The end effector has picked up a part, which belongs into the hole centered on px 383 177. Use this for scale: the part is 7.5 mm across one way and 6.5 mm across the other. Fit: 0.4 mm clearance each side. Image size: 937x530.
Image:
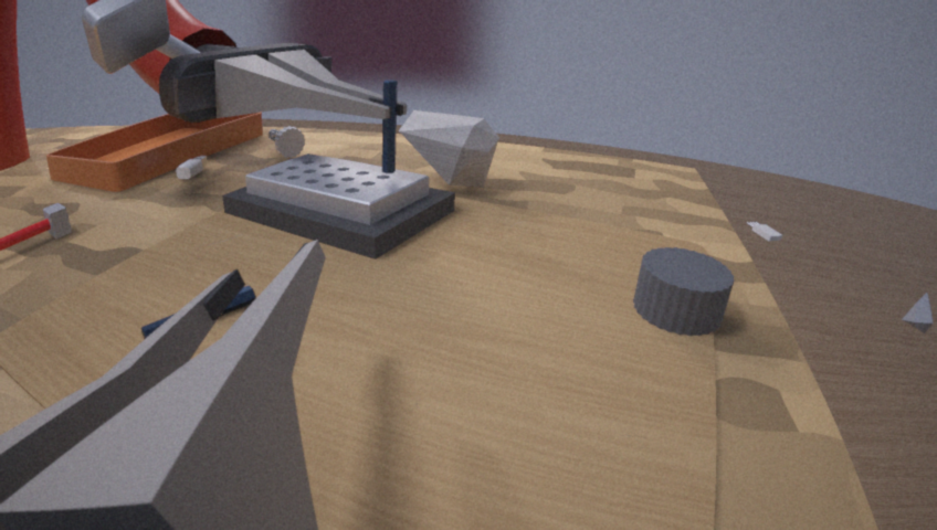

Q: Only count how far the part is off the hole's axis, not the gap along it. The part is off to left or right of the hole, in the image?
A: Right

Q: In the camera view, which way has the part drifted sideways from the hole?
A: To the right

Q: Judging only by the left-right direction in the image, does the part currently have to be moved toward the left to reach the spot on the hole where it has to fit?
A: Yes

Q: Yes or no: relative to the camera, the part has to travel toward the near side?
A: No

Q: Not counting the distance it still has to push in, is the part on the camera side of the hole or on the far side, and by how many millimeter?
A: On the camera side, 6.6 mm.

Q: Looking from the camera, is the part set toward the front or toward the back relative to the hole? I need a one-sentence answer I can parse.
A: It is set toward the front.
